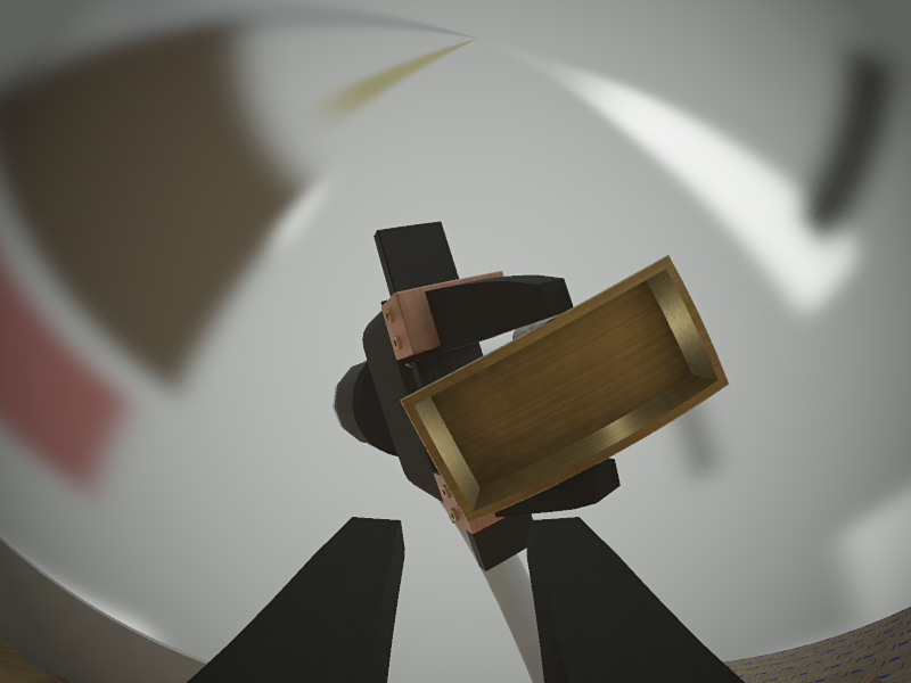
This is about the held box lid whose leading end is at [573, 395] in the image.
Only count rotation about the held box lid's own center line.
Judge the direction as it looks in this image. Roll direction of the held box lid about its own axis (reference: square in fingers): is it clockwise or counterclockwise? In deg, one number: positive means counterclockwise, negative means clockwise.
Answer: +11
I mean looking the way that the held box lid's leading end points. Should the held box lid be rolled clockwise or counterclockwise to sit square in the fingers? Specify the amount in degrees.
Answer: counterclockwise, 11°
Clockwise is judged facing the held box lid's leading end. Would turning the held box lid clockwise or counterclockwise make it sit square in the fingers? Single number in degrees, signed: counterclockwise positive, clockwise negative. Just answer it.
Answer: -11
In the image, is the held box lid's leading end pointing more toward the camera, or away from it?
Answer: toward
